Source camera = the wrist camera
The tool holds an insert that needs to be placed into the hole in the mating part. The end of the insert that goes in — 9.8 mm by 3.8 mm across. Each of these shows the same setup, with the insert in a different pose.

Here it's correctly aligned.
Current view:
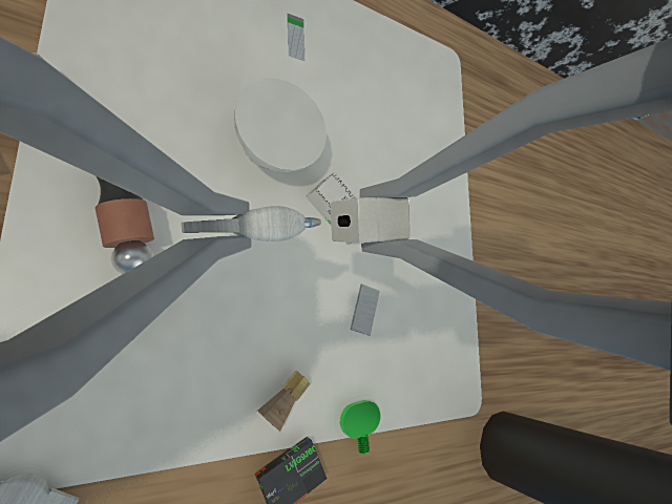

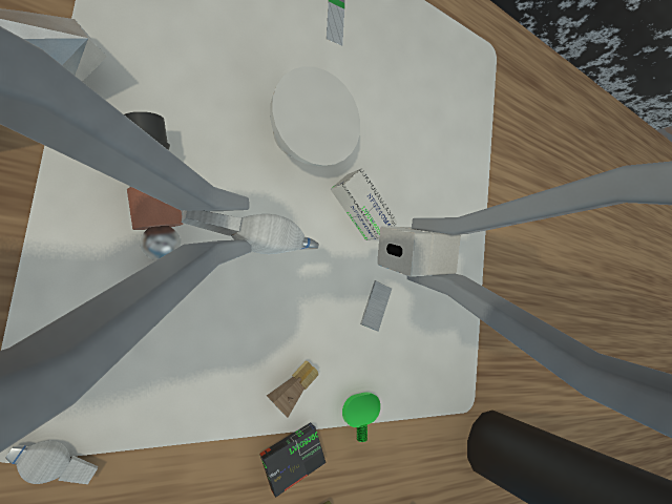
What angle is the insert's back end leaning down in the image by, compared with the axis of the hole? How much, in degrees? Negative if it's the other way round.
-13
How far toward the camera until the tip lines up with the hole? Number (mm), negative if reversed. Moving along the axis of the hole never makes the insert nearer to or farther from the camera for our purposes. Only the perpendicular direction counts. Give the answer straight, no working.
9.3
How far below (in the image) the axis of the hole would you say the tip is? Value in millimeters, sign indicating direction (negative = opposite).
-2.0
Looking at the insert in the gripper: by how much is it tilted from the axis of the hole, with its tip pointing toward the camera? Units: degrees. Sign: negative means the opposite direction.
-2

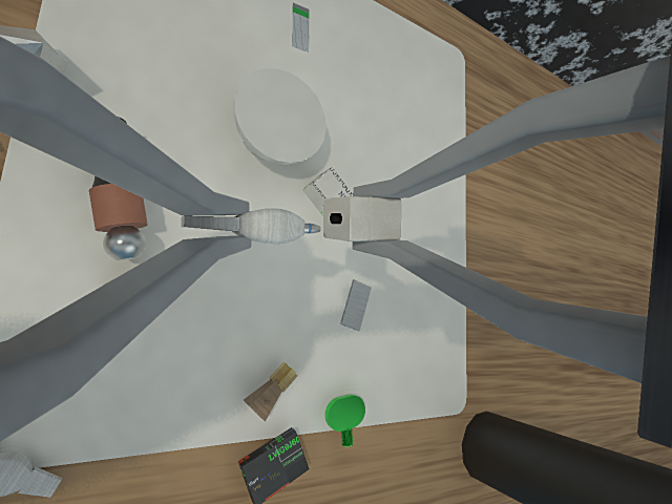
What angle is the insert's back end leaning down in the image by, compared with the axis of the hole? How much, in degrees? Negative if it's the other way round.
-3
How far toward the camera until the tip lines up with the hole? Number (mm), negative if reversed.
-1.6
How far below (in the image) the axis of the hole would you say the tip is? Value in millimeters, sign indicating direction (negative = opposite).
4.0
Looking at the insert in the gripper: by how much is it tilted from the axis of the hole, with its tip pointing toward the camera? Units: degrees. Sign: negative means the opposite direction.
0

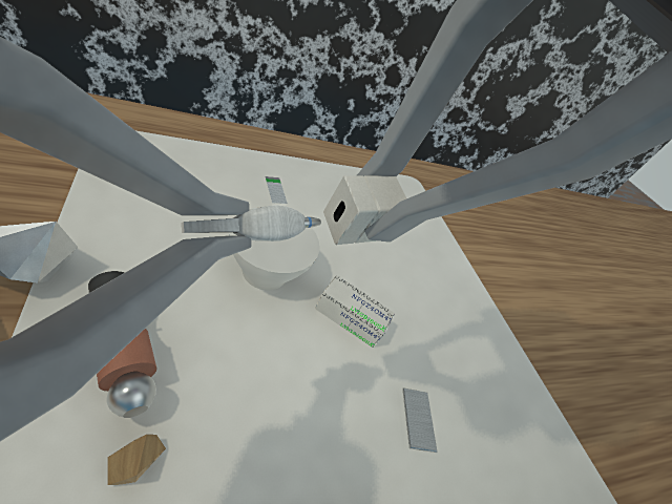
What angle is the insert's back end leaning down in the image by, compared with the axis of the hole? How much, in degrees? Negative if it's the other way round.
-1
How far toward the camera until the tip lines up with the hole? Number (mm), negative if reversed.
4.4
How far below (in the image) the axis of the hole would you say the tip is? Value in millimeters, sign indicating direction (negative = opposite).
3.5
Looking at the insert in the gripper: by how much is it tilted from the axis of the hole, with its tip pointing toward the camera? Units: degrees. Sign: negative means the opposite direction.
1

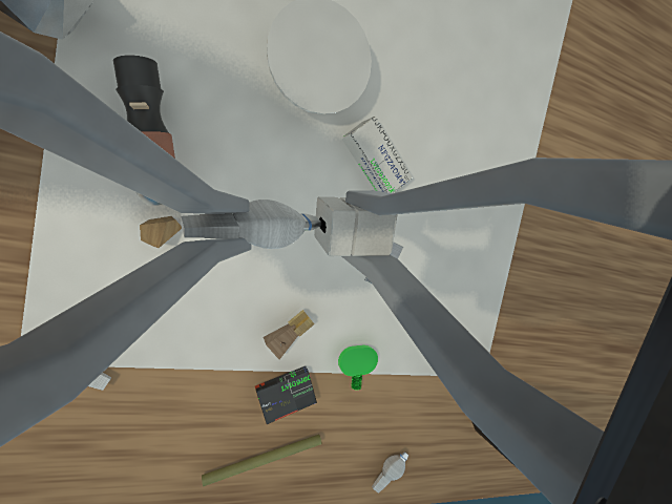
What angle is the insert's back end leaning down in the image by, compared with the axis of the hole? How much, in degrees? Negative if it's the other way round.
3
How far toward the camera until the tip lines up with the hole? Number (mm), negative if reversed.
4.4
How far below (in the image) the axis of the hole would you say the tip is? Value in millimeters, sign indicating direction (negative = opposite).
-1.3
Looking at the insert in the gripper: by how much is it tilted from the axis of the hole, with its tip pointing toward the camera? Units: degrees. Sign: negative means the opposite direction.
-10

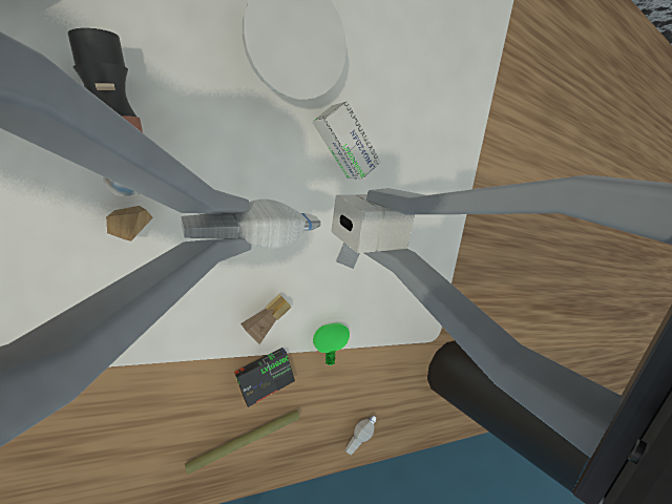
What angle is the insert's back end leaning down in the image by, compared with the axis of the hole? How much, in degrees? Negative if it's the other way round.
0
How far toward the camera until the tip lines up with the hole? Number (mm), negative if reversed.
2.2
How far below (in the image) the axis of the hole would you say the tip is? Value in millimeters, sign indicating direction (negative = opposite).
-1.1
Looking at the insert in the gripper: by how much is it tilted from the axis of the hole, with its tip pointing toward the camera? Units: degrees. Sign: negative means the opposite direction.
0

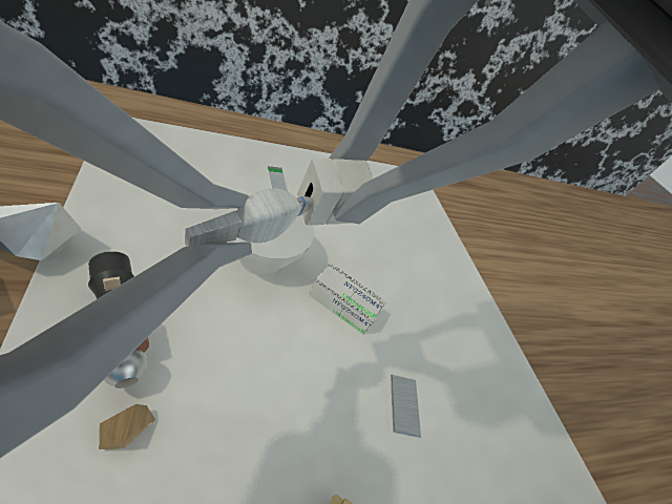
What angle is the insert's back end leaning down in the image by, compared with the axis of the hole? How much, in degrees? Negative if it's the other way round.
13
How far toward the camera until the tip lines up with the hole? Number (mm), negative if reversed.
-2.7
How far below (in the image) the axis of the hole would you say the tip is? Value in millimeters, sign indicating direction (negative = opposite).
4.0
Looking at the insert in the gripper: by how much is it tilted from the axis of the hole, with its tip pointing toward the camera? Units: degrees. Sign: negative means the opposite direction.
-10

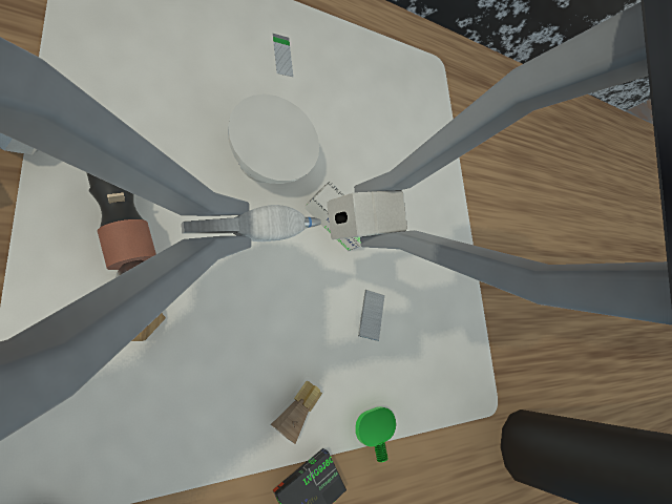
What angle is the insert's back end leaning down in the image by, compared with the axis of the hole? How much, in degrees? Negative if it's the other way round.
-3
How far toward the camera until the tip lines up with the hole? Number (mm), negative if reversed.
-2.5
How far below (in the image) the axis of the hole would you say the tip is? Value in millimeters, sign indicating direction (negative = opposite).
0.9
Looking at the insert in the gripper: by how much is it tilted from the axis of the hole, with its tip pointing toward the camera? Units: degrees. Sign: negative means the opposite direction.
0
